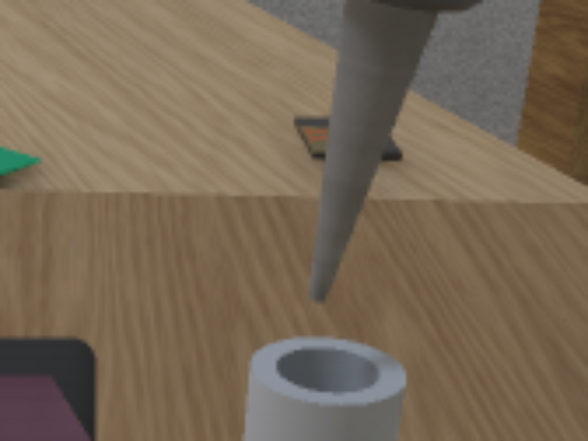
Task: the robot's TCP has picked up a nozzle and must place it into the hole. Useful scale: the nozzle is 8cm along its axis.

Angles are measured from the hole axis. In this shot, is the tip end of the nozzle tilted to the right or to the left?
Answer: It's tilted to the left.

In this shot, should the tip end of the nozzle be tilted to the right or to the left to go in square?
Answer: It should be tilted to the right.

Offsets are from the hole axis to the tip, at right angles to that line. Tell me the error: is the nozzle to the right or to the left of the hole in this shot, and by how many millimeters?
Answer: To the left, 2 millimeters
